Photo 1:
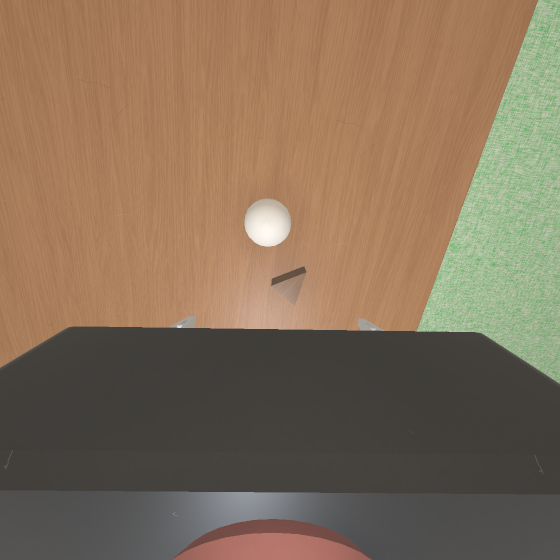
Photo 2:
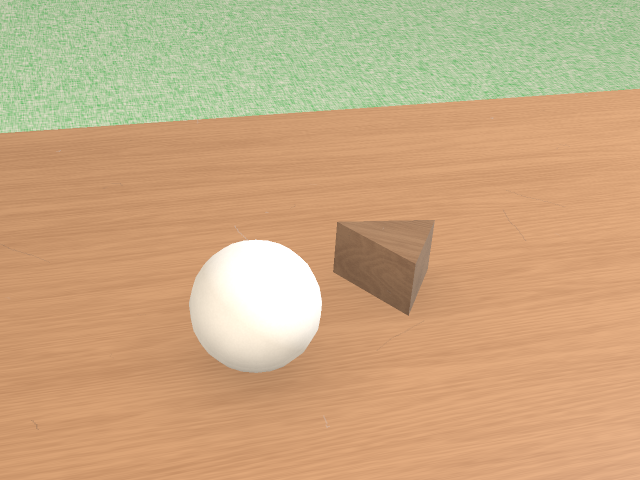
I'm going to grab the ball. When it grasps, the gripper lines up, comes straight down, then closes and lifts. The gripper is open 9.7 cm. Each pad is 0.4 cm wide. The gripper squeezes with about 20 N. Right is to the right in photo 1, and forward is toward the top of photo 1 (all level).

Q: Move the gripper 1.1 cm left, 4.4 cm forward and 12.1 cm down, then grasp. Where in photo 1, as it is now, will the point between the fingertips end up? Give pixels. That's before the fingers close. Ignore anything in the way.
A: [267, 225]

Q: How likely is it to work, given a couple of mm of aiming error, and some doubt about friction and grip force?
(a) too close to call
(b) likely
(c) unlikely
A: c

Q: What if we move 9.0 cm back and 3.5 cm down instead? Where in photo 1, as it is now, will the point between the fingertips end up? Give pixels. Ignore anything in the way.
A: [277, 393]

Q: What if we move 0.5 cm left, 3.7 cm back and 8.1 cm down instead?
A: [272, 313]

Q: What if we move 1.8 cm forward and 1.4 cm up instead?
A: [276, 302]

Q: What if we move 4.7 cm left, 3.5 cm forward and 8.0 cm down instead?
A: [224, 240]

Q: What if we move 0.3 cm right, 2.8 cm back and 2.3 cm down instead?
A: [281, 338]

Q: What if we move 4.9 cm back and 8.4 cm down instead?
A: [277, 323]

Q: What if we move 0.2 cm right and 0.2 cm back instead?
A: [280, 323]

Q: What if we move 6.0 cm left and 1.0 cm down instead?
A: [183, 312]
